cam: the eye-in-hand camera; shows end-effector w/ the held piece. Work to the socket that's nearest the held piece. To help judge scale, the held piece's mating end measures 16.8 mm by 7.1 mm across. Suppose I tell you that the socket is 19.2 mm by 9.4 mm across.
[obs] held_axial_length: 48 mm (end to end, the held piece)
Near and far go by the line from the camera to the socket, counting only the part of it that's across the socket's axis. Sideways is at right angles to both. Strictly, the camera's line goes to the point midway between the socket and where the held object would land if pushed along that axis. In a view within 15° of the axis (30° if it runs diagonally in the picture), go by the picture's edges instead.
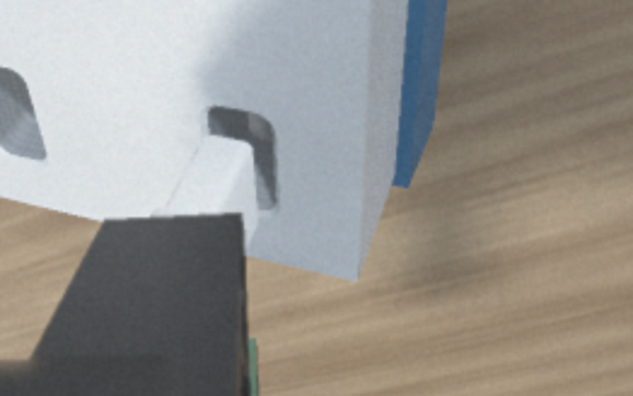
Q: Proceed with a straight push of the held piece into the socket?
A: Yes. It's lined up and straight, so guide it straight in.
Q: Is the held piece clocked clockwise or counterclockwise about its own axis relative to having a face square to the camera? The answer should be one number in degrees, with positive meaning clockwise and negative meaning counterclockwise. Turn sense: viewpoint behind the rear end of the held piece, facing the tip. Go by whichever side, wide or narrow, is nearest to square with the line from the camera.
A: -23
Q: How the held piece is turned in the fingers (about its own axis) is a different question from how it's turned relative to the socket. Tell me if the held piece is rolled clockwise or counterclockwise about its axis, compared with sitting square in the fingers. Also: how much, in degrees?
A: 0°
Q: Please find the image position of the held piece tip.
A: (232, 180)
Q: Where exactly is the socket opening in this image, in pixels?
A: (240, 164)
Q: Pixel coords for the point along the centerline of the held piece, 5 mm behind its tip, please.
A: (219, 206)
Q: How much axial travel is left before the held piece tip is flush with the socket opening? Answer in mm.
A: 3.3 mm
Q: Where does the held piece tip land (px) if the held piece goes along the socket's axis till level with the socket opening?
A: (240, 164)
